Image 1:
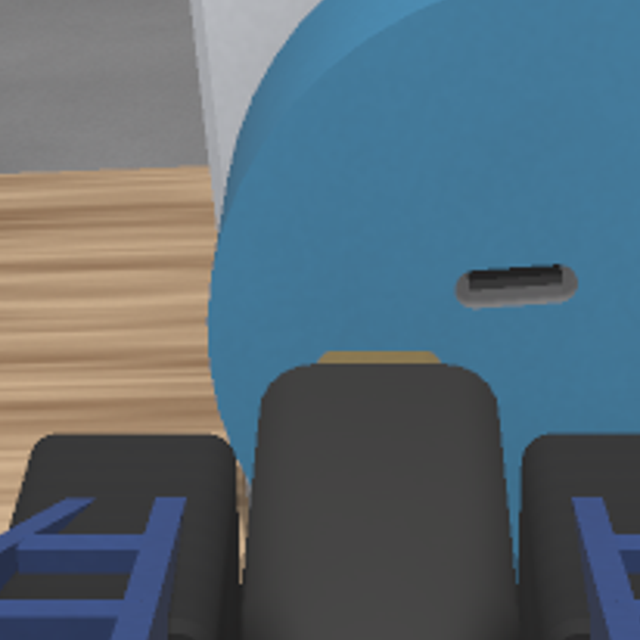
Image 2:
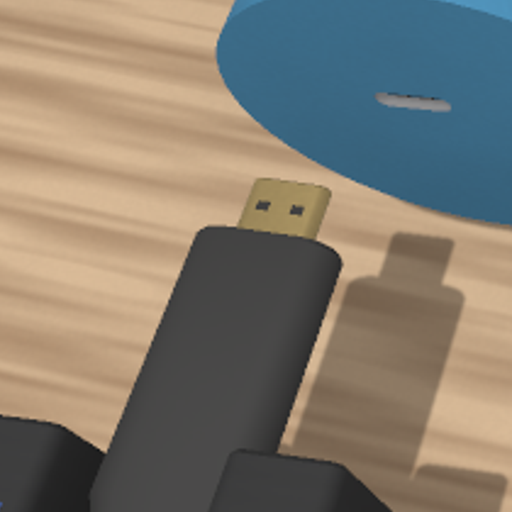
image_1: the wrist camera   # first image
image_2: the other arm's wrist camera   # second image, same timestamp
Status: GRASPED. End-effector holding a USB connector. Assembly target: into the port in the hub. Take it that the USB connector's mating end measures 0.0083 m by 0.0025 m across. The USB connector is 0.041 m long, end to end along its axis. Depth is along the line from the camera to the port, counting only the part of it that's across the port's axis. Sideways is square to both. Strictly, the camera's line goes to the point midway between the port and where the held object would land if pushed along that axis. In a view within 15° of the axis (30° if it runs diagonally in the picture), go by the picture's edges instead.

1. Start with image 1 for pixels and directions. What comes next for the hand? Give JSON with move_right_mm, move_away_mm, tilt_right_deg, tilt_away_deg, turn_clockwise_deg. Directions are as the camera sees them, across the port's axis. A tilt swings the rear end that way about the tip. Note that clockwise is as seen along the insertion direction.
{"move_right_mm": 9.7, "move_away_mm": -0.2, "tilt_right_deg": 0, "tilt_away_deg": 0, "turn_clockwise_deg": -4}

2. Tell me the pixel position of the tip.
[379, 366]

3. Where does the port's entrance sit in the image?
[516, 286]

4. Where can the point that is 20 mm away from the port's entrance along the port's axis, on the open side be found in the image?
[532, 407]

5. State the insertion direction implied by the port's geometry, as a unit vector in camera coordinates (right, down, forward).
[0.00, -0.49, 0.87]

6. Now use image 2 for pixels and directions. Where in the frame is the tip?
[294, 185]

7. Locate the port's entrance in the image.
[412, 102]

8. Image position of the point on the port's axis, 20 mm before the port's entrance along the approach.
[355, 265]

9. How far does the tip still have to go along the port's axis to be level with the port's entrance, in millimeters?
11.6 mm

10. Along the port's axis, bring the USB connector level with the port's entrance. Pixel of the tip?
[329, 94]

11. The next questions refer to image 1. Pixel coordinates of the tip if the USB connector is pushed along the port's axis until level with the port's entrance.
[379, 298]
